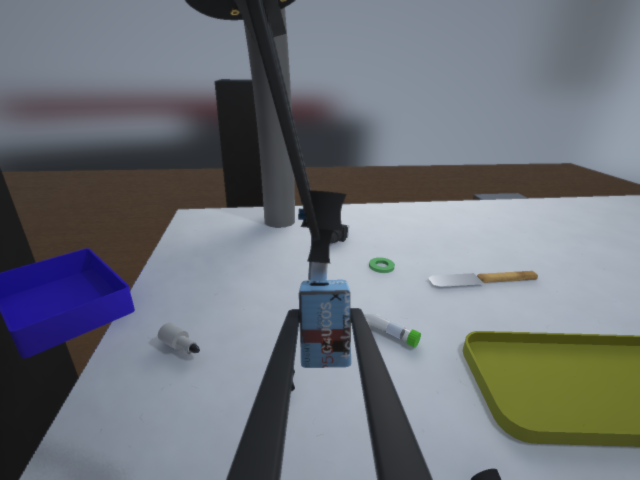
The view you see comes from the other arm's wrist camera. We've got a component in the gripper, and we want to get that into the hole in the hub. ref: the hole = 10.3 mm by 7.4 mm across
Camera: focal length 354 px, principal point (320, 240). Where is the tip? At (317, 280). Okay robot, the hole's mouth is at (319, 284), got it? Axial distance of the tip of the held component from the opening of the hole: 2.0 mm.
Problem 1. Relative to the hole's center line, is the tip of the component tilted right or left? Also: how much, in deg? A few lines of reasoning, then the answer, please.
Tip at (317, 280)
30 mm back along its center line: (322, 223)
If it were straight, that would be at (315, 223)
The difference has a component of 6.6 px right
At about 1.92 px/mm, that's 6.6 / 1.92 = 3.4 mm
Its tail end leans asin(3.4 / 30) = 7° that way, so its tip points left
Answer: Left, 7 deg
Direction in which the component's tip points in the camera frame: [-0.09, 0.99, 0.05]
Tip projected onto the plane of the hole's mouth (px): (317, 283)
